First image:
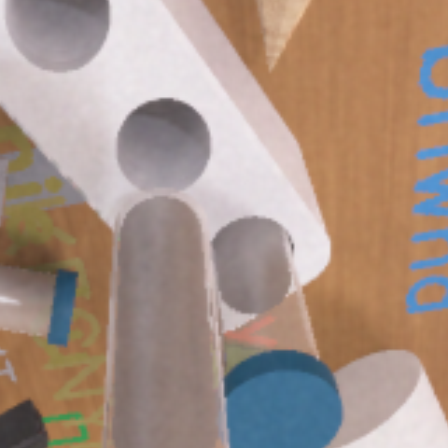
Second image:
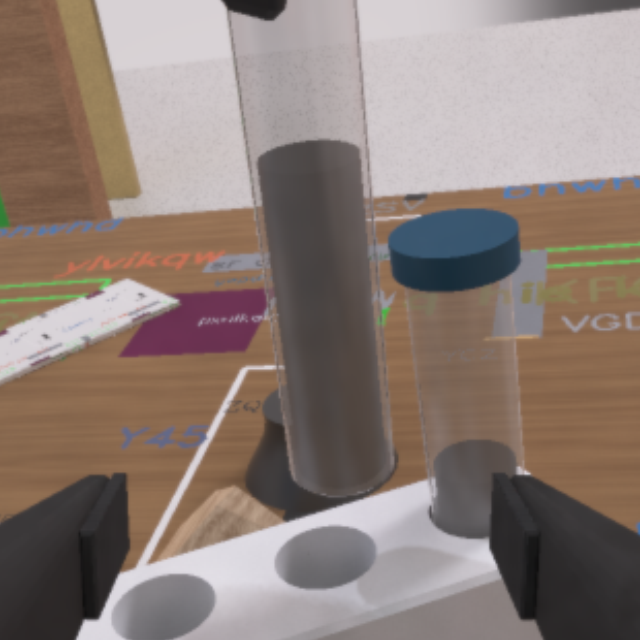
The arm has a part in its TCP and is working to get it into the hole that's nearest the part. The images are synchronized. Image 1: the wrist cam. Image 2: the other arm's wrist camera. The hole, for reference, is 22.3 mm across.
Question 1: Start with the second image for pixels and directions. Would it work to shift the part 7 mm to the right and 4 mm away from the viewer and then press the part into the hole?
Not yet. That move goes the wrong way. Tilt the part's back end 3° to the left, pivoting on its tip. Move the part 7 mm to the left and 4 mm away from the viewer. Then slide it straight in.
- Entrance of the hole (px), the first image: (163, 148)
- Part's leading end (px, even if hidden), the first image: (161, 230)
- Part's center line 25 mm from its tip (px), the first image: (162, 297)
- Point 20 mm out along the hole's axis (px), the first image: (165, 187)
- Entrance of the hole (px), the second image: (325, 556)
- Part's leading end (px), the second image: (342, 469)
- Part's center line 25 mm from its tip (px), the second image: (330, 359)
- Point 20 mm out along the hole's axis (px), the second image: (311, 479)
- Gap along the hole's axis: 24 mm
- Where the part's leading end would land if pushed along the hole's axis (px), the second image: (358, 562)
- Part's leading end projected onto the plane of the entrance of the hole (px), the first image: (159, 182)
